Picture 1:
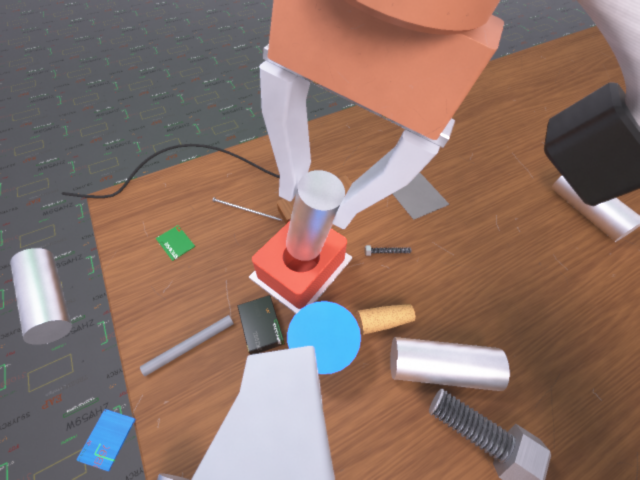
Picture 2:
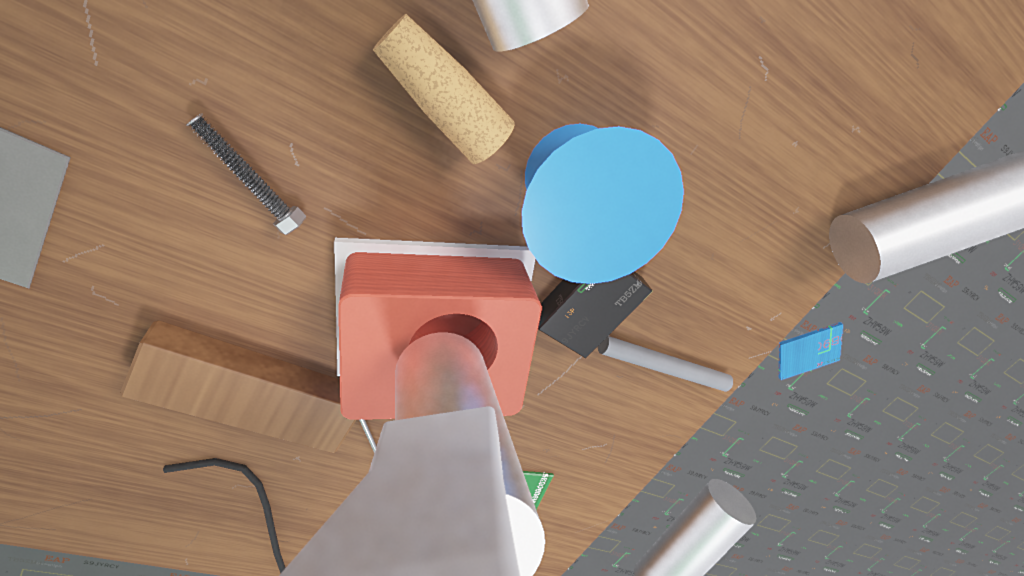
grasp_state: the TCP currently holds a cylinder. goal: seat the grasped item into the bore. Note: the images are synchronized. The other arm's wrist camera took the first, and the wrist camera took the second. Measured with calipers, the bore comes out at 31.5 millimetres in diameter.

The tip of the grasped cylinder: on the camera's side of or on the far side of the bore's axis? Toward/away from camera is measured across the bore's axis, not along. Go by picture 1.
far side
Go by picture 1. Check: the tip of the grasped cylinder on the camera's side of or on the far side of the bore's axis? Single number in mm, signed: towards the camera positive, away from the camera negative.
-4.5
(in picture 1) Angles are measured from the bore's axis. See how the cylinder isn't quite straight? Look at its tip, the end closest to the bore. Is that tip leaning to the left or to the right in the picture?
Left
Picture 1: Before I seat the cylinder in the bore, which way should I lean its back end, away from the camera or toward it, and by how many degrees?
Away from the camera, by 8 degrees.
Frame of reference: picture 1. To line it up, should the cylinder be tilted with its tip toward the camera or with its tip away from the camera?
Tilt it 8° with its tip toward the camera.
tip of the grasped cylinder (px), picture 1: (304, 243)
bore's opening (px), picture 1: (301, 255)
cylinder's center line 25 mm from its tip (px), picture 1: (308, 229)
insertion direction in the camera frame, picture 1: [-0.01, 0.57, 0.82]
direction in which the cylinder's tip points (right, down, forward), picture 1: [-0.18, 0.46, 0.87]
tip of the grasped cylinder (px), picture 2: (440, 373)
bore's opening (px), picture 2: (453, 351)
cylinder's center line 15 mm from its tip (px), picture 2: (444, 396)
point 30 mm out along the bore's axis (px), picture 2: (462, 411)
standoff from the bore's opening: 11.2 mm
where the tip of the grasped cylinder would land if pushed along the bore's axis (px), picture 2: (438, 353)
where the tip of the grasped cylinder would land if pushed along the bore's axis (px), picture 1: (304, 251)
